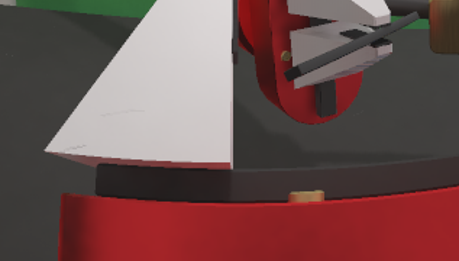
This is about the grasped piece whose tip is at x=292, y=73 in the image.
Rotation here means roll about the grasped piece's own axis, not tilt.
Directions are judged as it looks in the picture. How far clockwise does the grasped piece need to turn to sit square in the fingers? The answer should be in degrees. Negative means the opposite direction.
29.5

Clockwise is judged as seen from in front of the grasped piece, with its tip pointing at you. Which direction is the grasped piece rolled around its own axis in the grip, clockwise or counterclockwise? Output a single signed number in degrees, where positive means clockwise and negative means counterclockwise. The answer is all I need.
-29.5
